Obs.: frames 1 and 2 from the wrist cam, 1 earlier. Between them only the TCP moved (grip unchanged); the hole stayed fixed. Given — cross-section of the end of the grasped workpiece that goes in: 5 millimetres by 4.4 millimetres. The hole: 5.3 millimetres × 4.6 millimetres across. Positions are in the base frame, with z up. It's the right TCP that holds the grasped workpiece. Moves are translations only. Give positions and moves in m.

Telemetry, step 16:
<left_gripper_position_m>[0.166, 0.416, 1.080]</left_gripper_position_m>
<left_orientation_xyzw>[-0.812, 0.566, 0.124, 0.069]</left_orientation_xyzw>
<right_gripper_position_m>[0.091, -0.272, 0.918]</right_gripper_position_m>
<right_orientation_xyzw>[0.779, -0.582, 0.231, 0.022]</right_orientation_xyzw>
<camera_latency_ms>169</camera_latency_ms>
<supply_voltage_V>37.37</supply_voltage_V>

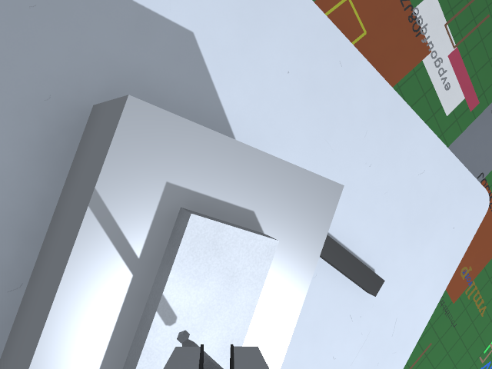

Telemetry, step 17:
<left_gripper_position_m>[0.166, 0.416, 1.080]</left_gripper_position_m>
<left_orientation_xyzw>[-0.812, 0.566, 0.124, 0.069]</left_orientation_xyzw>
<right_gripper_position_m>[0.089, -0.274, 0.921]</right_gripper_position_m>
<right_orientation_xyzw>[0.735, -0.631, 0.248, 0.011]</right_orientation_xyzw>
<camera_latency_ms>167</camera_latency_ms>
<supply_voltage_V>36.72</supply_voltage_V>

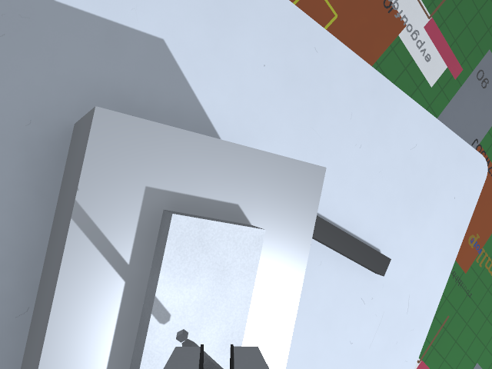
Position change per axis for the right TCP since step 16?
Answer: [-0.002, -0.002, 0.003]
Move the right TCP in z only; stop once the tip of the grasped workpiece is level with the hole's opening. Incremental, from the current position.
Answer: [0.000, 0.000, -0.010]
